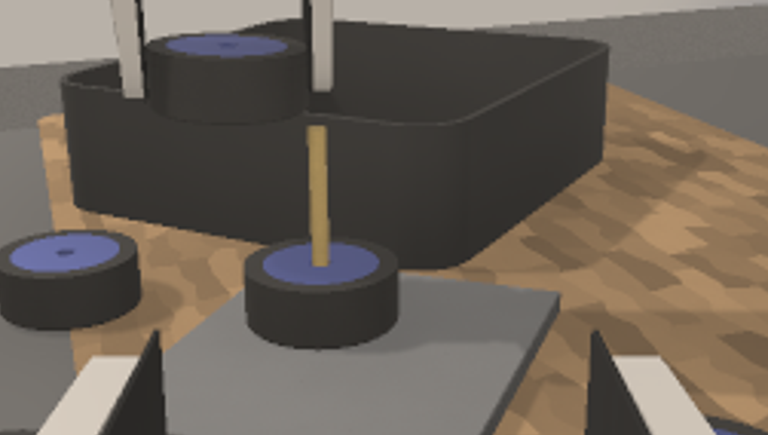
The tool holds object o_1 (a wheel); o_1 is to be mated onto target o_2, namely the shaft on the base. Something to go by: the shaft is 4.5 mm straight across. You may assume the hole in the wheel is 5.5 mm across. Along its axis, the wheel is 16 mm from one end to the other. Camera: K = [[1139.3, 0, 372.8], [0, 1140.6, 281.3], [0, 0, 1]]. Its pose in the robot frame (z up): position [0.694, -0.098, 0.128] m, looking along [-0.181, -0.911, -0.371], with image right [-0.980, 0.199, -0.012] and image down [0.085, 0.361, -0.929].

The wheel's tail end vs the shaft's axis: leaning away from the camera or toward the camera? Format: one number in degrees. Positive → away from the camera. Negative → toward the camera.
0
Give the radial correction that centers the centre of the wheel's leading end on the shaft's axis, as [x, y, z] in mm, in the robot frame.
[-20.6, 15.3, 0.0]
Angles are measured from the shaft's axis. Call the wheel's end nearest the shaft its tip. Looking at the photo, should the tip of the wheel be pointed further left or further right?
It should be pointed further right.
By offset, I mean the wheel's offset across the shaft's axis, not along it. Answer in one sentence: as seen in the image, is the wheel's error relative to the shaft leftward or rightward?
Its error is leftward.
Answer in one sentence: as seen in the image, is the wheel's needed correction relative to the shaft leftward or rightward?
Its needed correction is rightward.
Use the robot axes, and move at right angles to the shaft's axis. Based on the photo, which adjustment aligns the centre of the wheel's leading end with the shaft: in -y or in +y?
+y
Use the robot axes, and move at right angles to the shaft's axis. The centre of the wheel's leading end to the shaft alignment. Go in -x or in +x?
-x
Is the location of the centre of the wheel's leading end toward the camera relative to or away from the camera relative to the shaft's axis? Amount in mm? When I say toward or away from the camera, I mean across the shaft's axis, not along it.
Can't tell exactly from this view: somewhere between 9.0 mm away and 22.0 mm away. A closer look or another angle would help.
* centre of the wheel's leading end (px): (228, 107)
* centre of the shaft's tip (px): (316, 127)
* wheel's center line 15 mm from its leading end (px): (227, 49)
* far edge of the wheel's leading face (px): (229, 91)
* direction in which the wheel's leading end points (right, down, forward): [-0.03, 0.93, 0.36]
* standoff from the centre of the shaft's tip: 2.8 mm
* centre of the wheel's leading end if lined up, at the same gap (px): (316, 116)
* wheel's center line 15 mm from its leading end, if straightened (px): (224, 49)
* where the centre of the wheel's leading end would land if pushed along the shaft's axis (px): (228, 118)
